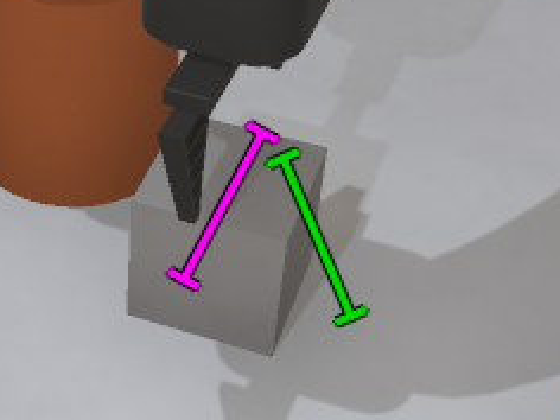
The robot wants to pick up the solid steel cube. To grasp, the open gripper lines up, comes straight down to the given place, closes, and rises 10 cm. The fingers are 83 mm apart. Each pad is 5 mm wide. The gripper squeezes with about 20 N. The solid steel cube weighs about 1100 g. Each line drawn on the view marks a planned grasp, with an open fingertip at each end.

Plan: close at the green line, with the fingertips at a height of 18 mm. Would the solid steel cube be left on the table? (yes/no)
yes
